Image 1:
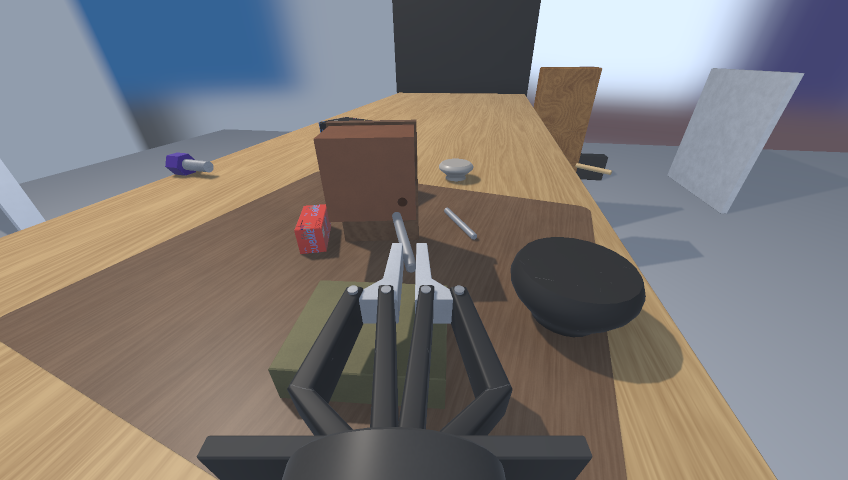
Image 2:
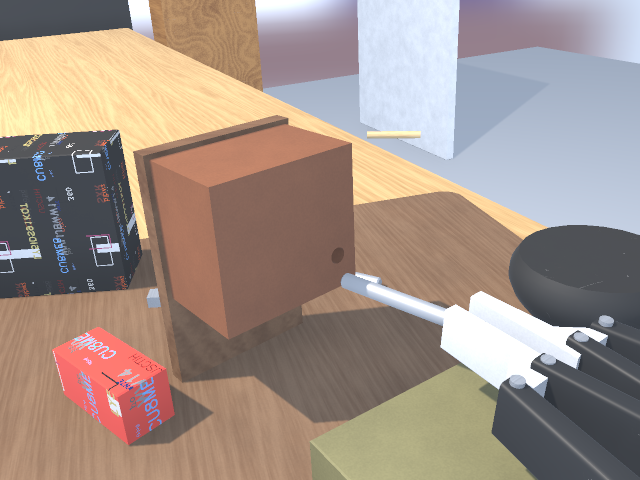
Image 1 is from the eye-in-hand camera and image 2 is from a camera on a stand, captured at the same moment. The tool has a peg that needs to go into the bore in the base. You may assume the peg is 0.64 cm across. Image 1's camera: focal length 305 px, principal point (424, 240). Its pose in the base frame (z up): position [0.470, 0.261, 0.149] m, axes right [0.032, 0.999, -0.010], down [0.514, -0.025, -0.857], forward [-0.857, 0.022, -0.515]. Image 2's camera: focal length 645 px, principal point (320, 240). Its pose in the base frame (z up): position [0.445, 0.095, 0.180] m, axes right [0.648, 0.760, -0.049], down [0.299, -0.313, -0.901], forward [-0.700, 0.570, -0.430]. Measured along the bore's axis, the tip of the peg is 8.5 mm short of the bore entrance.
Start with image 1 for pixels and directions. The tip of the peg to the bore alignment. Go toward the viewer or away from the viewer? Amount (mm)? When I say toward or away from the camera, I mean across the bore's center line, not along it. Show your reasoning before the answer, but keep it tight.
Image 1: tip at (396, 215), bore at (402, 202)
Image 2: tip at (344, 279), bore at (337, 255)
Let g be the gap along the axis, d the offset away from image 1's camera, and s the offset to the right in image 1
s ≈ -3.6 mm
In image 1 it looks 9.8 mm out along the axis: 0.41 g + 0.91 d + 0.02 s = 9.8
In image 2 it looks 6.6 mm out along the axis: 0.74 g + 0.34 d + 0.58 s = 6.6
Solving: g = 8.5 mm, d = 7.0 mm
So: 7.0 mm toward
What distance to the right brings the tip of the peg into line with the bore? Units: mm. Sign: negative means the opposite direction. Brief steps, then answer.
Tip at (396, 215), bore at (402, 202)
Gap along the axis ≈ 8.5 mm
Pushed straight in, it lands at (396, 210)
Its miss has a component of 4.8 px to the left
Scale that way ≈ 1.36 px/mm
Offset = 4.8 / 1.36 = 3.5 mm
So: 3.5
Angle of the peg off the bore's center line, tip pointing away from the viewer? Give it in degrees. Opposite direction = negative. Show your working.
Tip at (396, 215)
50 mm back along its center line: (407, 254)
If it were straight, that would be at (392, 253)
The difference has a component of 0.1 px away from the viewer
At about 1.43 px/mm, that's 0.1 / 1.43 = 0.1 mm
Its rear end leans asin(0.1 / 50) = 0° that way
So: 0
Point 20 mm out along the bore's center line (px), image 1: (401, 214)
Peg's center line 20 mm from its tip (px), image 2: (385, 295)
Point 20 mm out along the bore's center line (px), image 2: (371, 271)
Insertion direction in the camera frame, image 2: [-0.65, -0.30, 0.70]
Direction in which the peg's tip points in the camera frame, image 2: [-0.77, -0.26, 0.58]
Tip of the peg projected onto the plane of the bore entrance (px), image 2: (330, 272)
